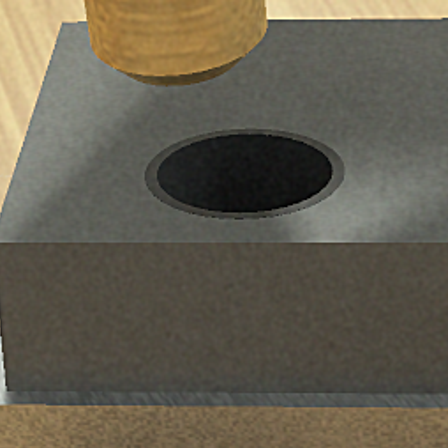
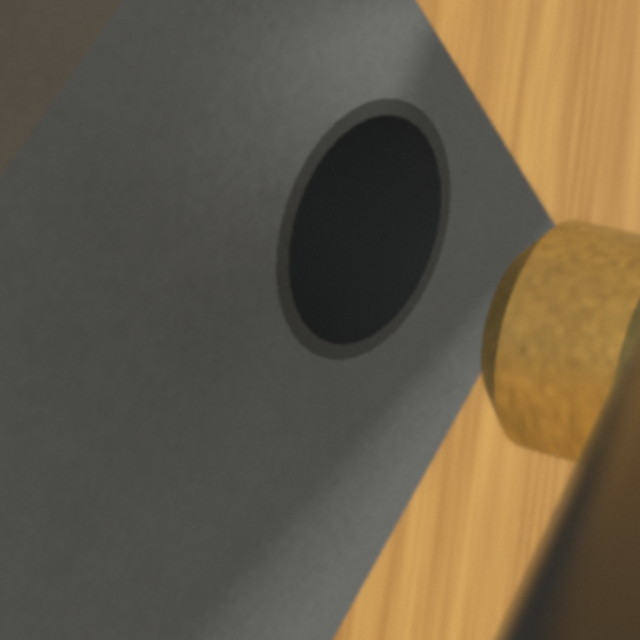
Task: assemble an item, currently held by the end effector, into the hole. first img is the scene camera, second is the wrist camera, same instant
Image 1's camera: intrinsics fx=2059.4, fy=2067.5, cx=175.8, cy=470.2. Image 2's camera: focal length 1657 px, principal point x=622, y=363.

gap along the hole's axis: 11.9 mm

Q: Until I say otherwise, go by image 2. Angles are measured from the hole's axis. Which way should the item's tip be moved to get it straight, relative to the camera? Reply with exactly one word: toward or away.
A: away

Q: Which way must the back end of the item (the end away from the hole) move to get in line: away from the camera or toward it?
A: Toward it
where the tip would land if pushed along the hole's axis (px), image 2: x=393, y=282
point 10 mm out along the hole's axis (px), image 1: x=242, y=78
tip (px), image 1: x=181, y=55
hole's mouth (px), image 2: x=368, y=231
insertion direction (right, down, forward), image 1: [0.04, 0.82, 0.56]
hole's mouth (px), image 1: x=244, y=172
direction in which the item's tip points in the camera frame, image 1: [0.11, 0.77, 0.63]
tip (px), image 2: x=521, y=326

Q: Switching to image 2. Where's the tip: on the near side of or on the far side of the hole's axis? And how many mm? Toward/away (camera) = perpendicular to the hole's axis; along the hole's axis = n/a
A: far side, 5.1 mm
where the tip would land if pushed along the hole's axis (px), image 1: x=186, y=167
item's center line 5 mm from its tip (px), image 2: x=582, y=341

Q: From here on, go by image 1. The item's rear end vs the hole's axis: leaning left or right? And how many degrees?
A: left, 4°
